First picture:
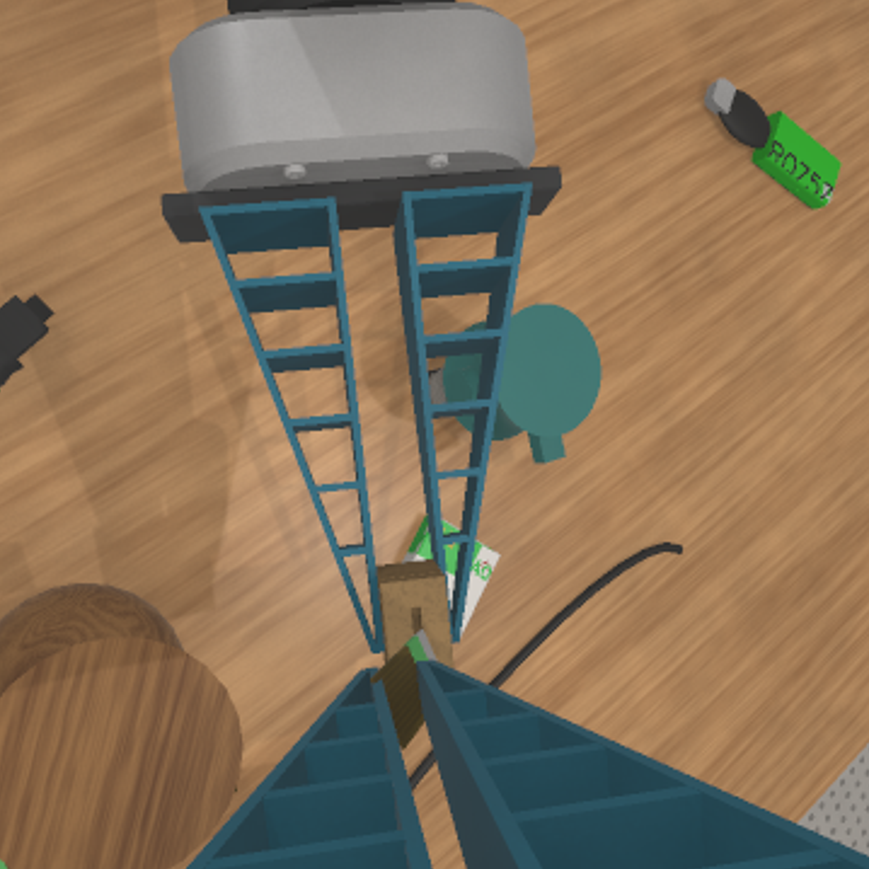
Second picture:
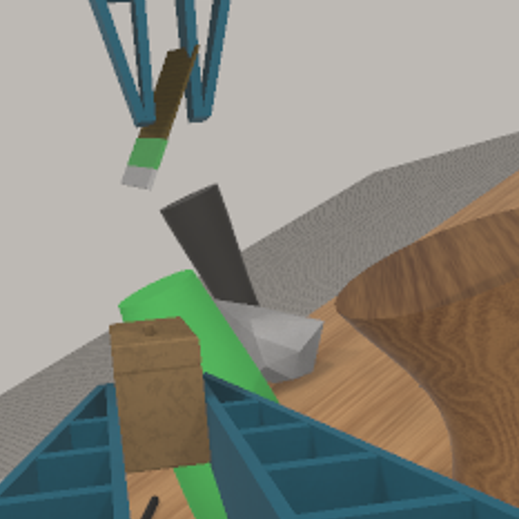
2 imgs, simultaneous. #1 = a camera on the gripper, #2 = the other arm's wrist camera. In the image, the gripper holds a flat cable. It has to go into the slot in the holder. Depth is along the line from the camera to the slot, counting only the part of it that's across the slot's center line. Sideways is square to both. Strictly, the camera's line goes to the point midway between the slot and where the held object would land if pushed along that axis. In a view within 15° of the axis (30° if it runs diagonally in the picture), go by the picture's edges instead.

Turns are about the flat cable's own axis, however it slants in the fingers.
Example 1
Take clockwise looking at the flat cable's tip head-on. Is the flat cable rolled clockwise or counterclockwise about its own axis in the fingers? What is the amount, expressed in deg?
19° clockwise
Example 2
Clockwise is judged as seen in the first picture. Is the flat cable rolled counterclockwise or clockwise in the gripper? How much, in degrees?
19° counterclockwise
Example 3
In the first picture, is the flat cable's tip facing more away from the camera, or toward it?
Away
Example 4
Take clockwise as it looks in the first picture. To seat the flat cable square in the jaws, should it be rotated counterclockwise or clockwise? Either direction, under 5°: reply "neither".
Clockwise
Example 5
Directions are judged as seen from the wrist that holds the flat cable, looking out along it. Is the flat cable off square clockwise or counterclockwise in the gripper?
Counterclockwise
